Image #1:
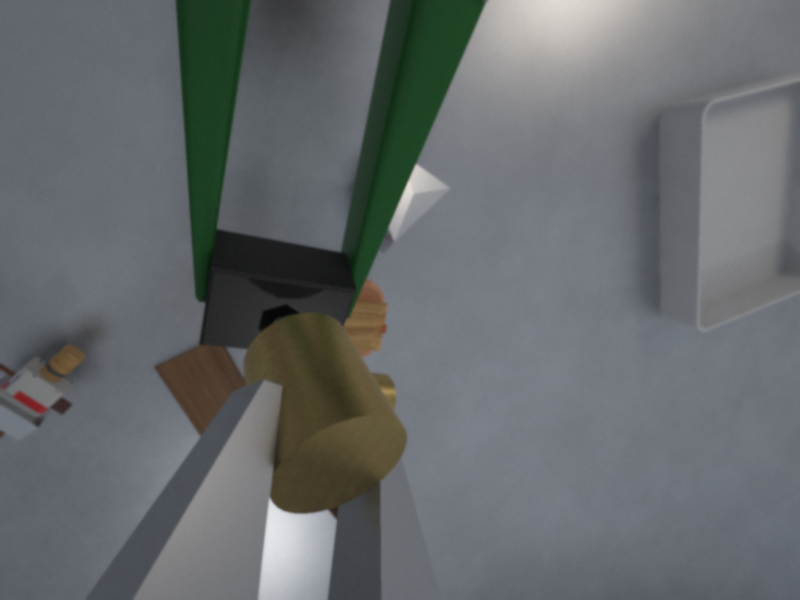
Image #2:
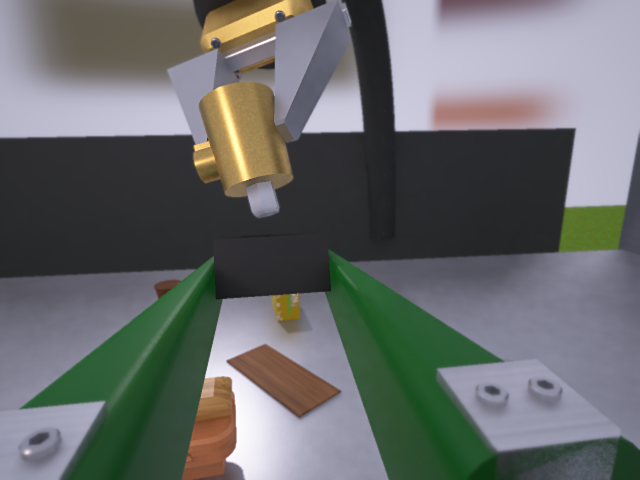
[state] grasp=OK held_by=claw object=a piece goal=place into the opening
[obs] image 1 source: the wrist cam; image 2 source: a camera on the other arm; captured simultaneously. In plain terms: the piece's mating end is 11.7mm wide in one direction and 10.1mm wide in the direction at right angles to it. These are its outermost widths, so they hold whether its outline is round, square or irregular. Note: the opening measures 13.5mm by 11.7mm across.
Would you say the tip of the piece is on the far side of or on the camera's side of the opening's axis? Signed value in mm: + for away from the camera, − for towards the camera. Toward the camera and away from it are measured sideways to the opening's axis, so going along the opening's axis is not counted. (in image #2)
-5.6

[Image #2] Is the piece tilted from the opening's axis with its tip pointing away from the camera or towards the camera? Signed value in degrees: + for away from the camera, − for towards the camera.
1

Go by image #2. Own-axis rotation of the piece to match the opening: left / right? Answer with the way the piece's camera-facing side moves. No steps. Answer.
Right

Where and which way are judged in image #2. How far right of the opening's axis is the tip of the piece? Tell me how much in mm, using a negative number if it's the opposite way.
0.1
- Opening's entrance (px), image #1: (281,322)
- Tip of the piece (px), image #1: (286,327)
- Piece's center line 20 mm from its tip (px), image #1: (306,377)
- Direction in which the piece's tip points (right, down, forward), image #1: [-0.42, -0.59, 0.69]
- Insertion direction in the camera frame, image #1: [-0.23, -0.59, 0.77]
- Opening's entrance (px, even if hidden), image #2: (268,238)
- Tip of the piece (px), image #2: (267,214)
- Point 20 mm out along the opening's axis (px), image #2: (265,190)
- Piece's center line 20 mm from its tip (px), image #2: (254,166)
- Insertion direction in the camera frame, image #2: [0.07, 0.99, -0.11]
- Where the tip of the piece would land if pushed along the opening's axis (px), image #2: (268,237)
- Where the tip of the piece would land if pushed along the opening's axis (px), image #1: (284,308)

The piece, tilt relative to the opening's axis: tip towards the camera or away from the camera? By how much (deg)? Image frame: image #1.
2° towards

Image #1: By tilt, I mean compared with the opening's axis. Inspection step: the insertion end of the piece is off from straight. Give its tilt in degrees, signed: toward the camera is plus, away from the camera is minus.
2°
